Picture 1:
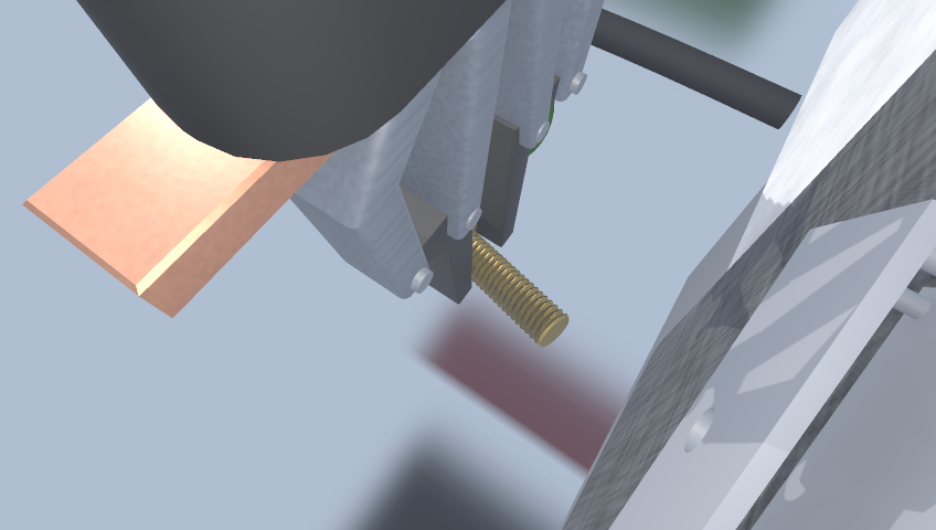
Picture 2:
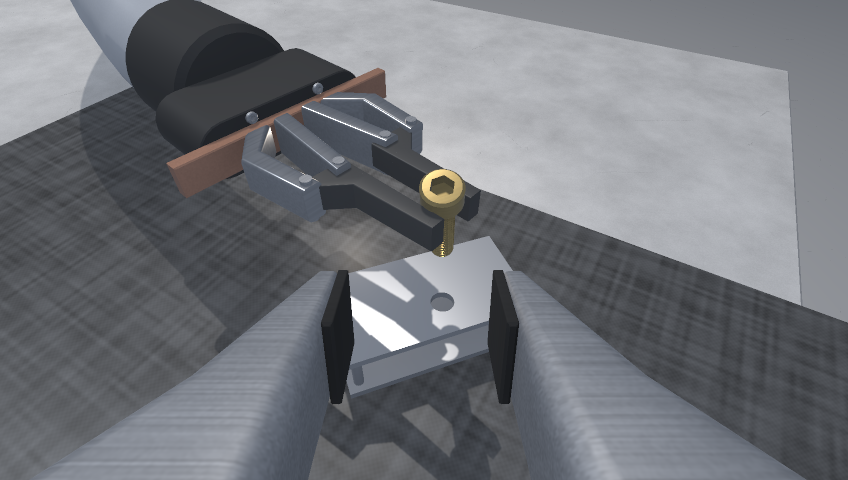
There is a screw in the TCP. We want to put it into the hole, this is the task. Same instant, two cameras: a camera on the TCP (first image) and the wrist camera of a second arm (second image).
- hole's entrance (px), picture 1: (699, 429)
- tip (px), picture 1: (555, 332)
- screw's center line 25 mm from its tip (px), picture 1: (484, 265)
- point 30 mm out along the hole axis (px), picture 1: (578, 352)
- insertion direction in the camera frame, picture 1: [0.82, 0.52, -0.24]
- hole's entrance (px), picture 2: (442, 301)
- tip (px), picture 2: (441, 247)
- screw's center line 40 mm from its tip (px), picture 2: (442, 195)
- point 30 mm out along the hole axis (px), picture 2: (445, 259)
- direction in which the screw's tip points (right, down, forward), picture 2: [0.03, 0.46, 0.89]
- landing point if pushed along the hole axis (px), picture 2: (438, 300)
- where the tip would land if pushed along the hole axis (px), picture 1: (703, 426)
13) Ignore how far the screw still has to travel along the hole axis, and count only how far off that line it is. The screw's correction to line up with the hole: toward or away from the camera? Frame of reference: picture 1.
Away
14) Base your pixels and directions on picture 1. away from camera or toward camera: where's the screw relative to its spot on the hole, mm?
toward camera, 1.6 mm
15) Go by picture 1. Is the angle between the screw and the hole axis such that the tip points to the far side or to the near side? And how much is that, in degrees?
near side, 14°
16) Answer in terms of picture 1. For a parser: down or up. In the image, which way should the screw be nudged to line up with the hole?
down
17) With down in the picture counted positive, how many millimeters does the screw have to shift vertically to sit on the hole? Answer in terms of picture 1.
1.1 mm
